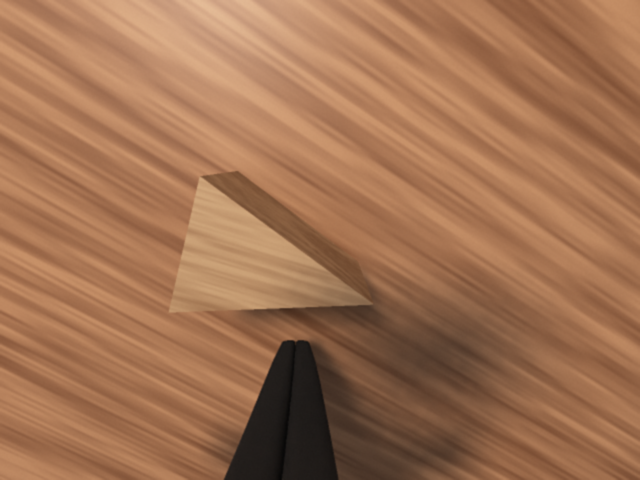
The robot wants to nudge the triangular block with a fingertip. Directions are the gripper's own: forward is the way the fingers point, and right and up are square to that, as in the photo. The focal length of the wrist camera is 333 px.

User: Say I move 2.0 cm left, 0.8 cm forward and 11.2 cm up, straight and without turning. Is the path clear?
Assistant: No.

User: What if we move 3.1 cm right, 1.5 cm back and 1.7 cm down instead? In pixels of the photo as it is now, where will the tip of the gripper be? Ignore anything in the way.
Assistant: (371, 404)
